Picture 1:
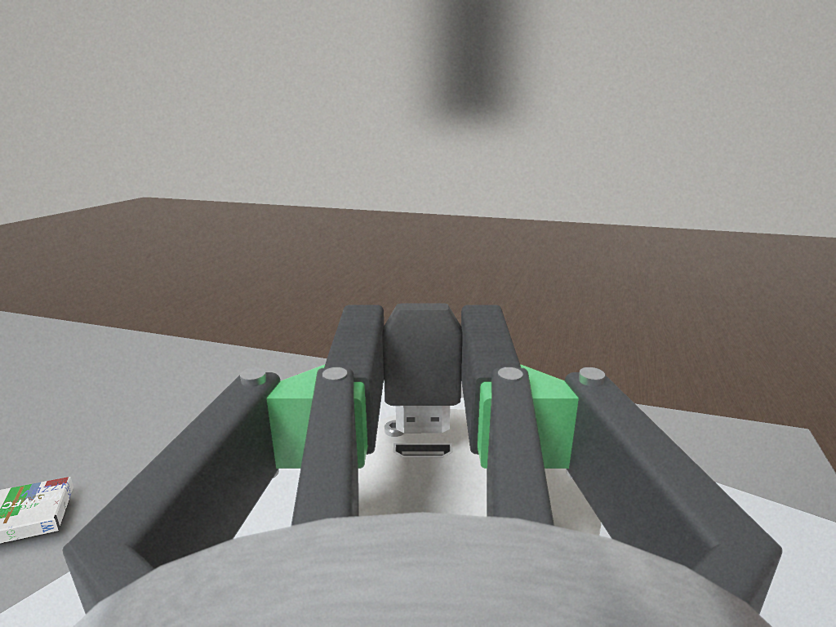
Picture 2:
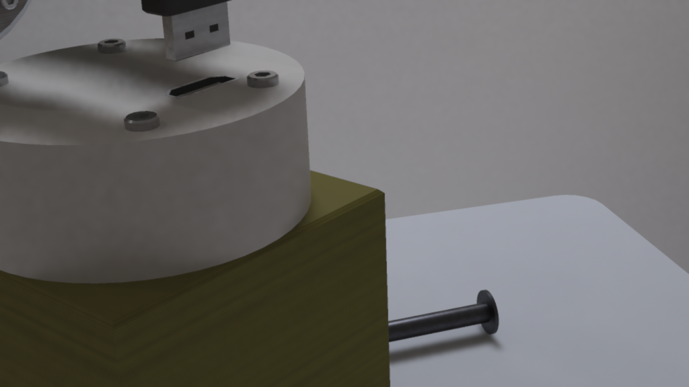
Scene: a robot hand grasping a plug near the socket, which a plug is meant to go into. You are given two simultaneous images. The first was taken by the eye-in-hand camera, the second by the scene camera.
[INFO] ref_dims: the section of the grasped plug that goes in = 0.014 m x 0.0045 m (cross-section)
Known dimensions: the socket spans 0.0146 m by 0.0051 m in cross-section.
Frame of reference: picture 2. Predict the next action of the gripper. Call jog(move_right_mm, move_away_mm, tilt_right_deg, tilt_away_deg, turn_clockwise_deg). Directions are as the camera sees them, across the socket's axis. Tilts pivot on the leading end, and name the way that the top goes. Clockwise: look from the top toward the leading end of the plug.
jog(0.1, -0.1, 0, 0, 0)
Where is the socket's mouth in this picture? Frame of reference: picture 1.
(422, 450)
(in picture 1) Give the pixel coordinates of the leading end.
(423, 429)
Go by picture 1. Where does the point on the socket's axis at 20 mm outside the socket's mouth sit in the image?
(422, 383)
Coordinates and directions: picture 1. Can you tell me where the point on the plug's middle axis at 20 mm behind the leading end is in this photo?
(422, 360)
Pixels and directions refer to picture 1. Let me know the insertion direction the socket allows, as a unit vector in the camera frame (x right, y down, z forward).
[0.00, 0.93, 0.37]
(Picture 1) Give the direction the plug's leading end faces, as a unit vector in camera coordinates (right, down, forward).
[0.01, 0.93, 0.37]
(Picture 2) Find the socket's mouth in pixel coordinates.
(199, 85)
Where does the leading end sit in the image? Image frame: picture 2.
(195, 51)
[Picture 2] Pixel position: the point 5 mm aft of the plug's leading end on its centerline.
(193, 26)
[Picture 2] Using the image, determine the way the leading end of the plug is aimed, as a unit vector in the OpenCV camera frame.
[0.04, 0.92, 0.38]
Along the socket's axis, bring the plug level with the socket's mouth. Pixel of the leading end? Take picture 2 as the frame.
(199, 85)
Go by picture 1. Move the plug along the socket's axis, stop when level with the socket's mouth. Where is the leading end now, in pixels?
(422, 450)
